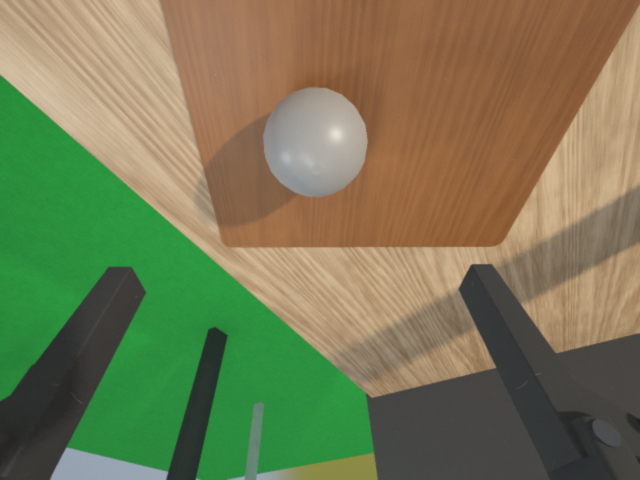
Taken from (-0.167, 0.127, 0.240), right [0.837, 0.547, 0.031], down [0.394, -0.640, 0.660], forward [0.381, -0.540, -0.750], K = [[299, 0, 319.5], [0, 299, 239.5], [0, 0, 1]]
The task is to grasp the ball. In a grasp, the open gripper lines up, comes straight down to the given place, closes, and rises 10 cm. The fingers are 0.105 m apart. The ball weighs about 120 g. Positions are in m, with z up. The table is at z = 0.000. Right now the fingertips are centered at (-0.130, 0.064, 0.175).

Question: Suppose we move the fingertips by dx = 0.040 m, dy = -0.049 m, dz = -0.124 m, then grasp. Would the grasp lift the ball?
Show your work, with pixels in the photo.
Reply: Open fingertips: (248, 211) and (384, 211)
Their height above the table: 0.052 m
Way in: clear.
Between the pads: nothing. They close 0.008 m to the side of it.
Answer: No.
